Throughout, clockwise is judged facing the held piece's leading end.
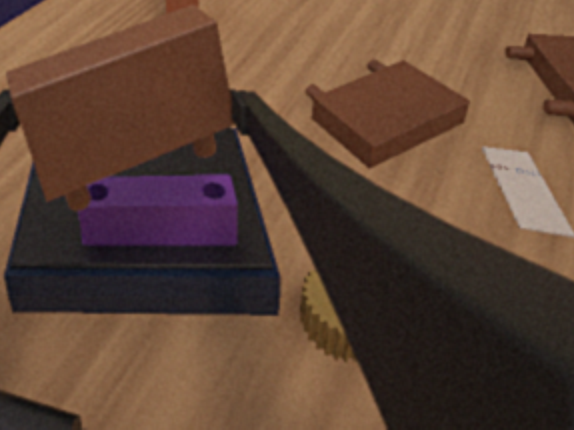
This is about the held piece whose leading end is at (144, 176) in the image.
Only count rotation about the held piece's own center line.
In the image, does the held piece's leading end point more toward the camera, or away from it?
away

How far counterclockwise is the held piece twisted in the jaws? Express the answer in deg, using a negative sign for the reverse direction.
-20

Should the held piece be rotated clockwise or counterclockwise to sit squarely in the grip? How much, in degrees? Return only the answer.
counterclockwise, 20°
